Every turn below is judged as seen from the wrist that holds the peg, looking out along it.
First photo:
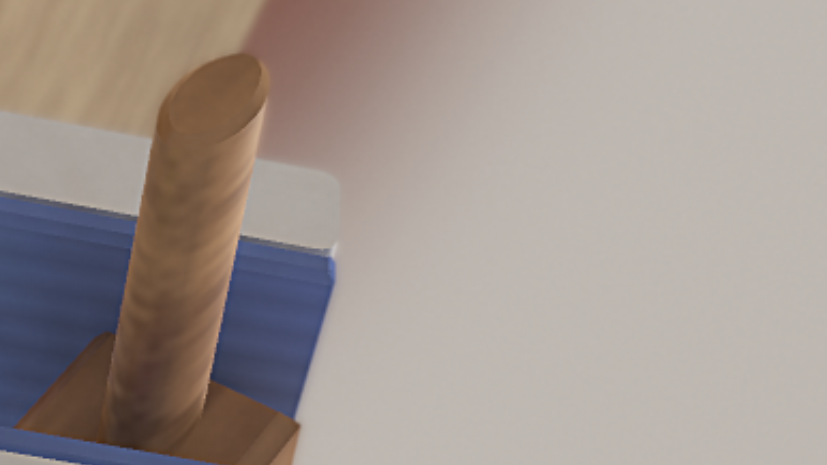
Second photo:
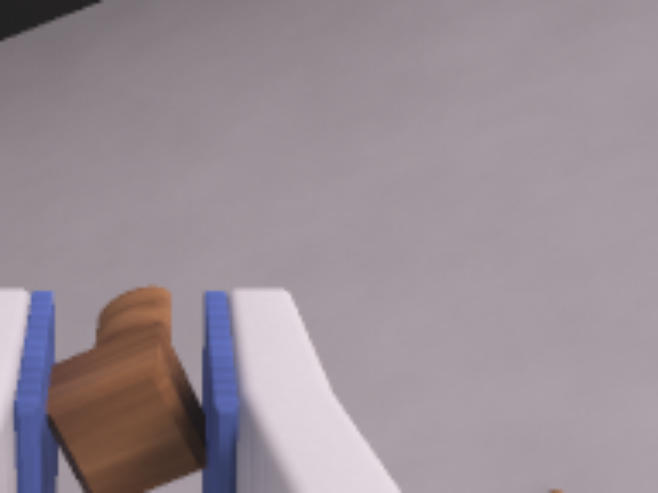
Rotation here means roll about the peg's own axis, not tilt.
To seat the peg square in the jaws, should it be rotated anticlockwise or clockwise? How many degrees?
25 deg clockwise
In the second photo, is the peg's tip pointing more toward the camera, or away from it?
away
